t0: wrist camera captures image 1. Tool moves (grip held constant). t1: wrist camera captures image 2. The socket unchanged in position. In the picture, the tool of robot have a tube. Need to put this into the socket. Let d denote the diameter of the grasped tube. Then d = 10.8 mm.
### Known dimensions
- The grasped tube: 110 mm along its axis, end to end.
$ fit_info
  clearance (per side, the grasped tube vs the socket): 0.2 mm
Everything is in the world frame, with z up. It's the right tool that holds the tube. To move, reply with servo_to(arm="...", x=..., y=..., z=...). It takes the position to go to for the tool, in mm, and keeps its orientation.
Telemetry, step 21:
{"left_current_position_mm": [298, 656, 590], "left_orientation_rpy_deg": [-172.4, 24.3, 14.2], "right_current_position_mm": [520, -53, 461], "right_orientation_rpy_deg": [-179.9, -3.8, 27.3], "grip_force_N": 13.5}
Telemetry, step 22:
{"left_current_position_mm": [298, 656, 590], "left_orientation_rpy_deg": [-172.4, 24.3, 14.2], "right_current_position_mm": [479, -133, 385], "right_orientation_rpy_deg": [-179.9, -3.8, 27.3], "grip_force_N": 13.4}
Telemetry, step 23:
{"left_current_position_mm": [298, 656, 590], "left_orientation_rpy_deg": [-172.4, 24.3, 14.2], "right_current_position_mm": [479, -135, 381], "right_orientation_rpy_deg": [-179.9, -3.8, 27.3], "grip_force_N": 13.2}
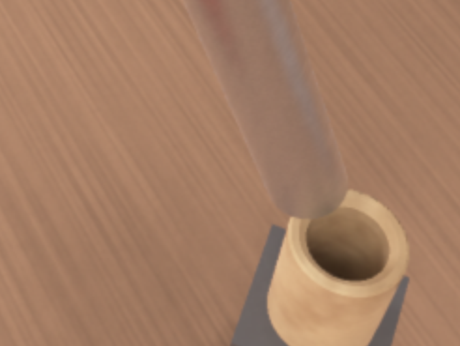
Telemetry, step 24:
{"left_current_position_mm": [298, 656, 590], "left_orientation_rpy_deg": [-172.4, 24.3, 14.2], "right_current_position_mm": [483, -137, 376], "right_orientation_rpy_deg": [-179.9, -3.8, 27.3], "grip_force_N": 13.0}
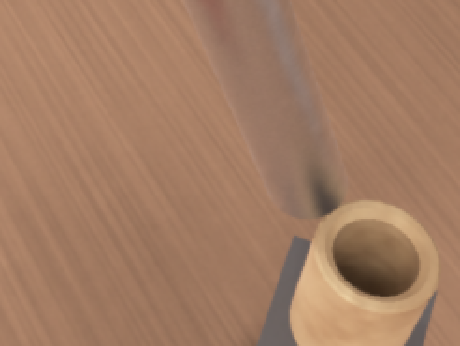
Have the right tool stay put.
servo_to(arm="right", x=483, y=-137, z=376)
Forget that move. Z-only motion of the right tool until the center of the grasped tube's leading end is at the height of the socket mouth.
servo_to(arm="right", x=483, y=-137, z=372)
